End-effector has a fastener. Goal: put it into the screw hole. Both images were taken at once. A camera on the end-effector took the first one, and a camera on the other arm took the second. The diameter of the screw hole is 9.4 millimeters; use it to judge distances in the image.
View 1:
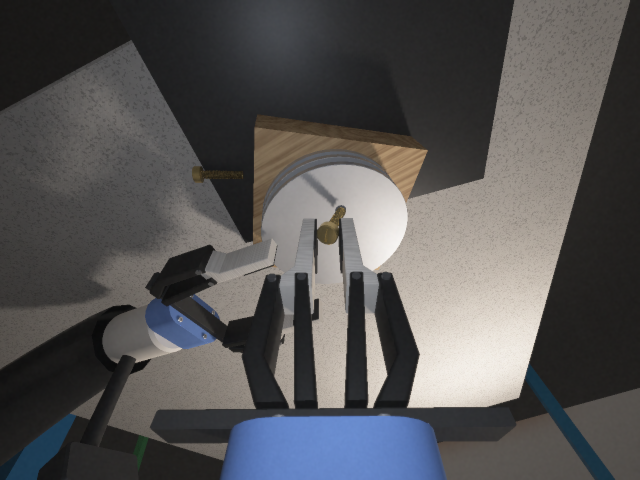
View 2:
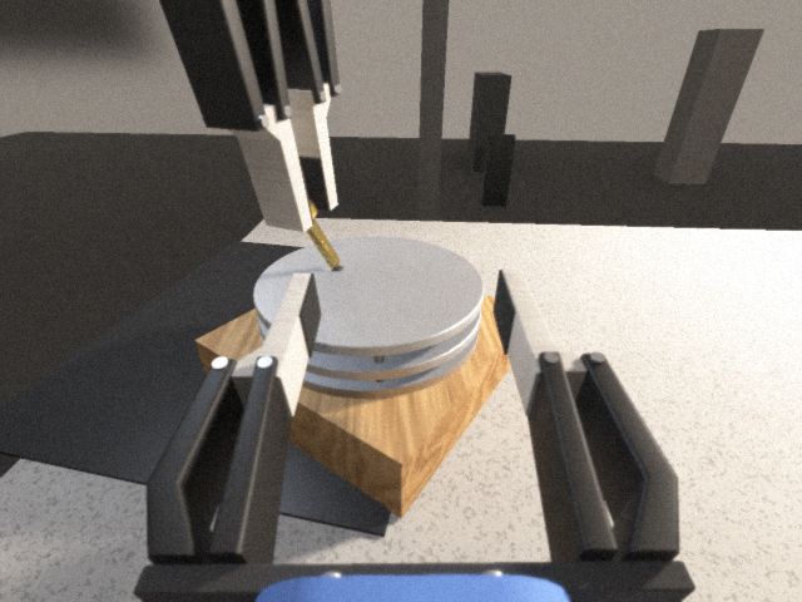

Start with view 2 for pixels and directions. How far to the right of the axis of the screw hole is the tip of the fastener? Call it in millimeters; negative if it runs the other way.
-0.8
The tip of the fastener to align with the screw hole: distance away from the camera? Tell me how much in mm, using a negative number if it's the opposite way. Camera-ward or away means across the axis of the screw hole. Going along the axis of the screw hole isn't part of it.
-0.3
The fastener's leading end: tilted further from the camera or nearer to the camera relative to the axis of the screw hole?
Further
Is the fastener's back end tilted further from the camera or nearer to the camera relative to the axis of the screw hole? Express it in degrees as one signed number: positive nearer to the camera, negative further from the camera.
15
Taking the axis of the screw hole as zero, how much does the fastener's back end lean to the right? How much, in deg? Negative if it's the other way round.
-22
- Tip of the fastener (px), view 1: (341, 211)
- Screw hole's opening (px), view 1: (340, 210)
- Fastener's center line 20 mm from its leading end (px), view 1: (335, 221)
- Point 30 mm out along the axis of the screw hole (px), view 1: (348, 231)
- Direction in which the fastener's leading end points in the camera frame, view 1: [0.28, -0.46, 0.84]
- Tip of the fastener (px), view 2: (334, 263)
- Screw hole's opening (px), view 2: (336, 268)
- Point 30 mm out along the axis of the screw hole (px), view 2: (332, 221)
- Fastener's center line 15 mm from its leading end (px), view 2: (323, 245)
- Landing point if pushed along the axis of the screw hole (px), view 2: (335, 268)
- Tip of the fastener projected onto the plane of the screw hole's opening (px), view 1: (340, 209)
